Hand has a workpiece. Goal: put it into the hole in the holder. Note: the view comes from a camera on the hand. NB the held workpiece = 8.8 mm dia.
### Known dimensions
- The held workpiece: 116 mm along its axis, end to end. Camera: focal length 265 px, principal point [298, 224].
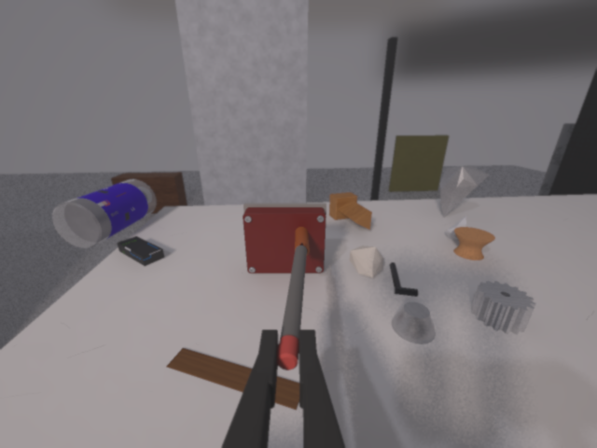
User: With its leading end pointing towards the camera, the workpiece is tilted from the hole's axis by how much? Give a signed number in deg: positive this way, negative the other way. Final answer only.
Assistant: -3

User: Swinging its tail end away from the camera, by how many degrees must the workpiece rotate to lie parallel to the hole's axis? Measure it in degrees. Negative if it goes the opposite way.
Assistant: 3

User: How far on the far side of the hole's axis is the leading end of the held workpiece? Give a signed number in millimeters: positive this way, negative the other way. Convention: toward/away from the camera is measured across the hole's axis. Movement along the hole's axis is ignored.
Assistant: -10.1

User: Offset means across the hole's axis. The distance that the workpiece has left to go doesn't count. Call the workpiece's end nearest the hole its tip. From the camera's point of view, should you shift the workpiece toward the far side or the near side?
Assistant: The far side

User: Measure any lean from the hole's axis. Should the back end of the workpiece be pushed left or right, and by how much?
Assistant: Right, 4°

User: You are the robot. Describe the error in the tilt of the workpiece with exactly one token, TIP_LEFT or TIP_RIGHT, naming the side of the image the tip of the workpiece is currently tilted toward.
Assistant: TIP_RIGHT

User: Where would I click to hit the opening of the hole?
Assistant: [302, 250]

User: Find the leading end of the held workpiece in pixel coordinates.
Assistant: [302, 242]

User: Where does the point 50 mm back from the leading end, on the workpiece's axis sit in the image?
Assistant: [297, 275]

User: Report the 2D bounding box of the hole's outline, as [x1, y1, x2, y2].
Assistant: [296, 245, 307, 255]

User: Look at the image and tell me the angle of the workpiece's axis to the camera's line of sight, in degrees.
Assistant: 24°

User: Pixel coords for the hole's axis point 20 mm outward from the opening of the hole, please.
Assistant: [302, 263]

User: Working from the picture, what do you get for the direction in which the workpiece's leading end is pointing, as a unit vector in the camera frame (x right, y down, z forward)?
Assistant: [0.06, -0.35, 0.94]

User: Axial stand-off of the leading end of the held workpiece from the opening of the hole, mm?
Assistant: 5.1 mm

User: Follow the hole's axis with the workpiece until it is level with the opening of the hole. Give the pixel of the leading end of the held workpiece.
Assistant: [301, 240]

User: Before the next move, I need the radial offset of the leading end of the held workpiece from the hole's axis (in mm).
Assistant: 10.1 mm
